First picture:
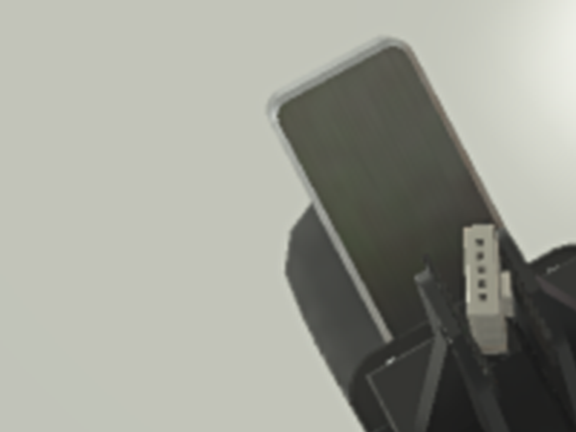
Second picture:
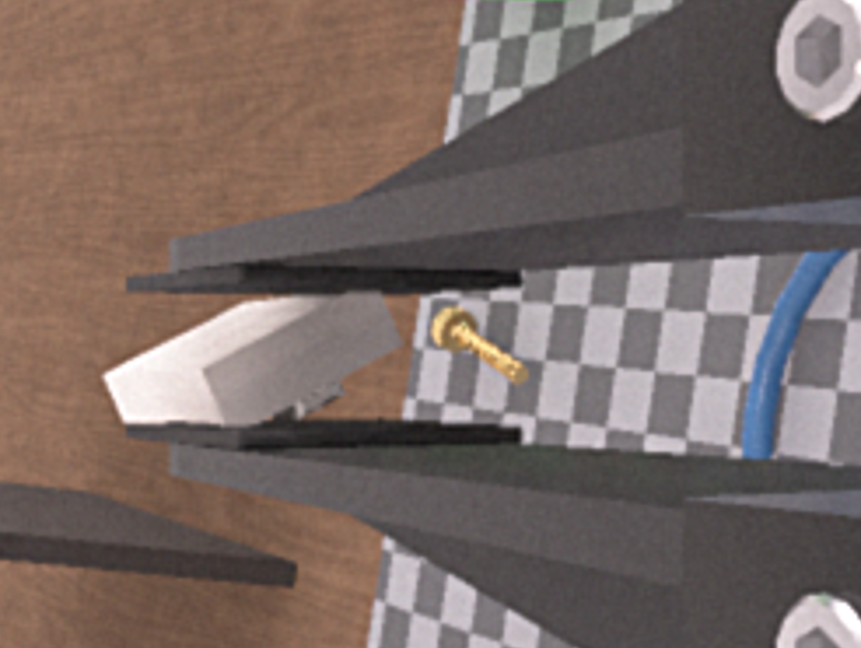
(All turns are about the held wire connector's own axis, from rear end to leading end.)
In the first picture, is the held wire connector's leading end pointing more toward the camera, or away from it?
toward
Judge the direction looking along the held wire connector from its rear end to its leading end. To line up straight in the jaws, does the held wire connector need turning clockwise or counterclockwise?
clockwise
